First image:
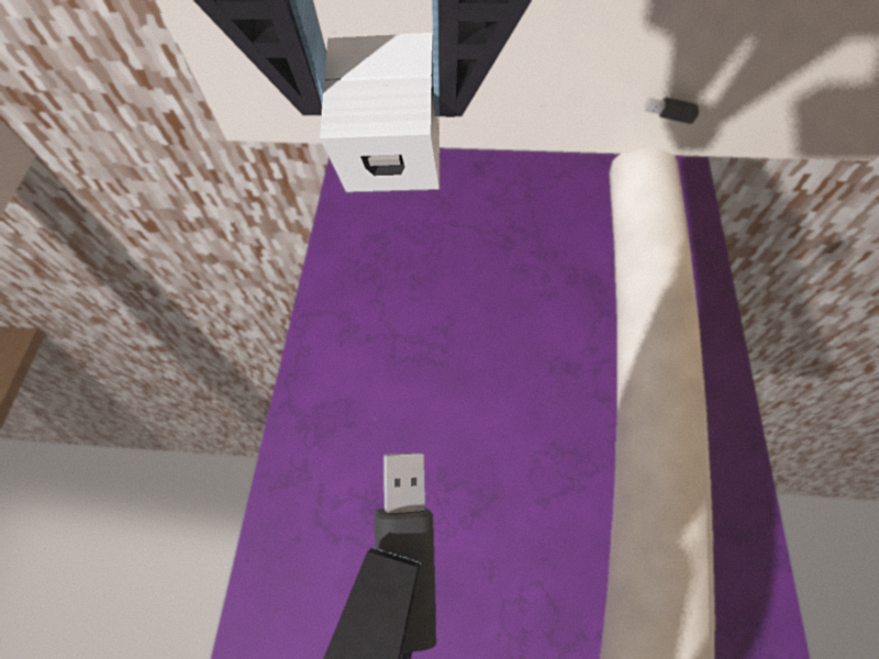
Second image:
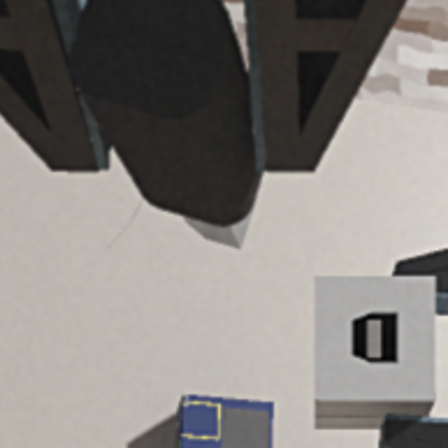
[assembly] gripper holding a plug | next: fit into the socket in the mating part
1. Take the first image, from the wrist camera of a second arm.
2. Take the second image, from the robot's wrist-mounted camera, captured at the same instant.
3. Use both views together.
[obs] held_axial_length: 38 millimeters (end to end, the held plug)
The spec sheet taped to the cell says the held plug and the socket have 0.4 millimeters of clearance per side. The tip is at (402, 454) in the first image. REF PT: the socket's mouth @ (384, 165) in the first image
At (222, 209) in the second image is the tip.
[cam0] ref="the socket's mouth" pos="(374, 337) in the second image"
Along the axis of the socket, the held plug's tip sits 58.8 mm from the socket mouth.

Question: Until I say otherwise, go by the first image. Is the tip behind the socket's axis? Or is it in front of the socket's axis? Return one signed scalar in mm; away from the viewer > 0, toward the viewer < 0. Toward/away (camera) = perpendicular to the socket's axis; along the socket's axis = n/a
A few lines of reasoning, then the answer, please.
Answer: The first image: tip at (402, 454), socket at (384, 165)
The second image: tip at (222, 209), socket at (374, 337)
Let g be the gap along the axis, d the offset away from the first image's camera, and s the offset to the right in the first image
s ≈ 5.8 mm
In the first image it looks 60.7 mm out along the axis: 0.86 g + 0.52 d - 0.01 s = 60.7
In the second image it looks -20.2 mm across the axis (right is positive): -1.0 d - 0.01 s = -20.2
Solving: g = 58.5 mm, d = 20.1 mm
So: 20.1
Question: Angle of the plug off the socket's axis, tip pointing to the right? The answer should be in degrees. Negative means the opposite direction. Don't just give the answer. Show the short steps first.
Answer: Tip at (402, 454)
30 mm back along its center line: (405, 599)
If it were straight, that would be at (398, 603)
The difference has a component of 6.9 px to the right
At about 4.8 px/mm, that's 6.9 / 4.8 = 1.4 mm
Its back end leans asin(1.4 / 30) = 3° that way, so its tip points to the left
So: -3
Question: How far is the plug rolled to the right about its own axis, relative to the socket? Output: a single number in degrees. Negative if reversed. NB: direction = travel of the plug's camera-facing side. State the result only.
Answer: 18
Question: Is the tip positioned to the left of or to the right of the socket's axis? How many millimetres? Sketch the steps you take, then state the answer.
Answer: Tip at (402, 454), socket at (384, 165)
Gap along the axis ≈ 58.8 mm
Pushed straight in, it lands at (408, 210)
Its miss has a component of 25.4 px to the right
Scale that way ≈ 4.37 px/mm
Offset = 25.4 / 4.37 = 5.8 mm
So: 5.8 mm right
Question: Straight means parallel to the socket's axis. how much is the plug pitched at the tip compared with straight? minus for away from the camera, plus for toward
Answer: +4°
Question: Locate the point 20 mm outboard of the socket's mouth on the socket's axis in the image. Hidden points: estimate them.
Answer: (380, 254)
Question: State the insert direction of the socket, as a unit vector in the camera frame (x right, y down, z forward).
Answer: [0.01, -0.97, 0.25]
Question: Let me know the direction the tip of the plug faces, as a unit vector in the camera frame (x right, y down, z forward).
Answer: [-0.03, -0.98, 0.18]
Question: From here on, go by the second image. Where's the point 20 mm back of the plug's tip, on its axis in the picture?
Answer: (189, 135)
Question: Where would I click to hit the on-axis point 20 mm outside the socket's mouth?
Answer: (381, 299)
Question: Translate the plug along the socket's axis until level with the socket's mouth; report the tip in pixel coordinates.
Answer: (252, 350)
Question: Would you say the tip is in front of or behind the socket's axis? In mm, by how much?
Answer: 1.9 mm in front
